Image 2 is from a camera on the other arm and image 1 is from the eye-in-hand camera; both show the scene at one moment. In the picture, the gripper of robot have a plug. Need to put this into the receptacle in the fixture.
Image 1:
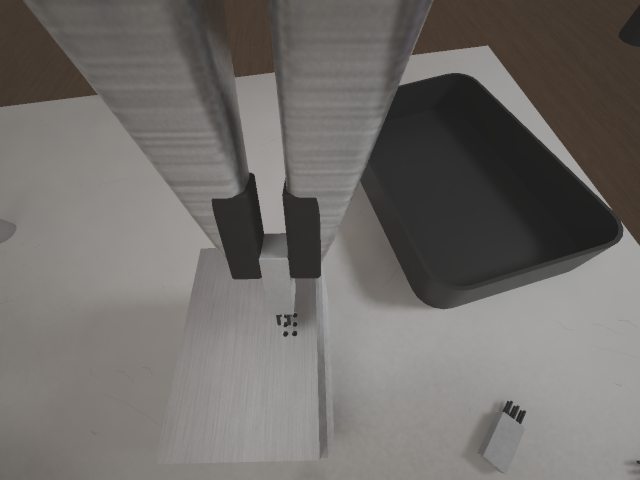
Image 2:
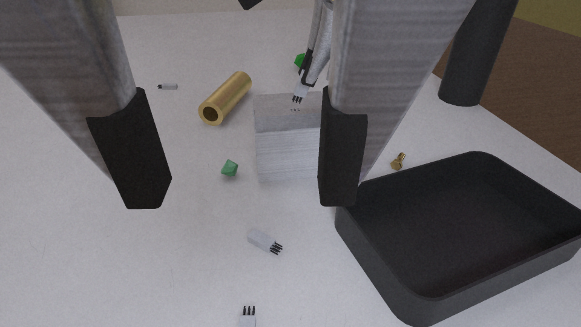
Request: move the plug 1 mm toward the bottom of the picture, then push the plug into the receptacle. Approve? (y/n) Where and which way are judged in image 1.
No. Swing the plug's rear end 4.0° left and 20.3° toward the bottom of the picture, pivoting on its lower end. Then make that move, and guide it straight in.
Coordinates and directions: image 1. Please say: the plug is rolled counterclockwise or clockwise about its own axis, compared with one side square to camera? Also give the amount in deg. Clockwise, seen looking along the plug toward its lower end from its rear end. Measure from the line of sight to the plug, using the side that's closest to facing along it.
11.0° clockwise
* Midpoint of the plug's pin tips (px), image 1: (285, 315)
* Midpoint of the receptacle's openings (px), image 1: (290, 324)
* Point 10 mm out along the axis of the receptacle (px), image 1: (285, 317)
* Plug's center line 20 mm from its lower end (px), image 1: (279, 277)
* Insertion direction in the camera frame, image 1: [0.08, 0.51, 0.86]
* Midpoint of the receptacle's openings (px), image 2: (295, 109)
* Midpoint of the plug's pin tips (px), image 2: (296, 101)
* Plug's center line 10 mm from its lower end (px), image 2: (299, 93)
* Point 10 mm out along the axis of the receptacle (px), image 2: (295, 100)
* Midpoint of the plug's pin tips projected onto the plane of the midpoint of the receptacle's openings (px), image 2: (295, 109)
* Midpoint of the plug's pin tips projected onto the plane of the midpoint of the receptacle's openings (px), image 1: (289, 321)
